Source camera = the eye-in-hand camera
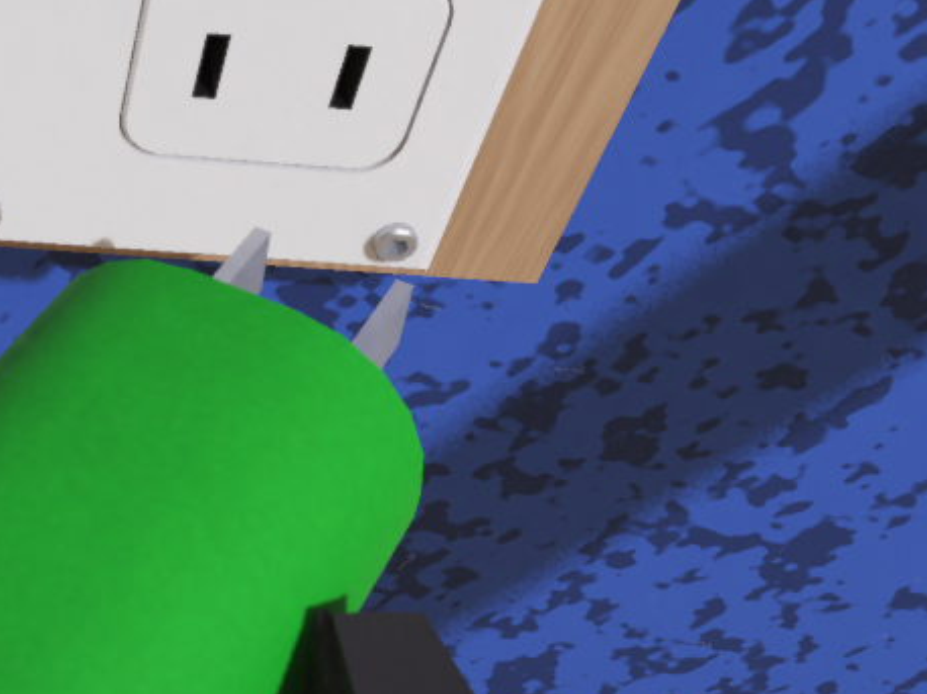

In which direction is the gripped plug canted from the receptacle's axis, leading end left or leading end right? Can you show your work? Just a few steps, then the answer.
Leading end at (328, 282)
30 mm back along its center line: (160, 503)
If it were straight, that would be at (388, 577)
The difference has a component of 207.0 px left
At about 14.04 px/mm, that's 207.0 / 14.04 = 14.7 mm
Its tail end leans asin(14.7 / 30) = 29° that way, so its leading end points right
Answer: Right

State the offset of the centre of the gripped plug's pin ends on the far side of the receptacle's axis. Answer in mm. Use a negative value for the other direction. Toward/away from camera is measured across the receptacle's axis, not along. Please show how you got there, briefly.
Leading end at (328, 282), receptacle at (280, 72)
Gap along the axis ≈ 20.3 mm
Pushed straight in, it lands at (297, 128)
Its miss has a component of 58.3 px away from the camera
Scale that way ≈ 8.61 px/mm
Offset = 58.3 / 8.61 = 6.8 mm
Answer: 6.8

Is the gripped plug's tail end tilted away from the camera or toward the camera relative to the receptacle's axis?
Toward

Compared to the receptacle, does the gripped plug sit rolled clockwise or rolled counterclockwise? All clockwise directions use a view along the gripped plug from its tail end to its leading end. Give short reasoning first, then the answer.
Across its leading end, its midline runs from (252, 253) to (407, 312)
Matched to the receptacle, that would run from (253, 246) to (405, 319)
So it's rolled about 6° counterclockwise
Answer: Counterclockwise
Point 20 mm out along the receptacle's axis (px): (311, 223)
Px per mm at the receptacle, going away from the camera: 8.9
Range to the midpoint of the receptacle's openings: 14.3 cm
